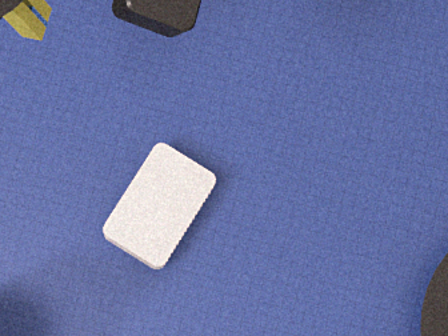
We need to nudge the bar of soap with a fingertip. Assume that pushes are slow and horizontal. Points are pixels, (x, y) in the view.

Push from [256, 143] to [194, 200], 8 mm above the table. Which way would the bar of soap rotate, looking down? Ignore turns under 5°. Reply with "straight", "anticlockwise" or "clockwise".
clockwise
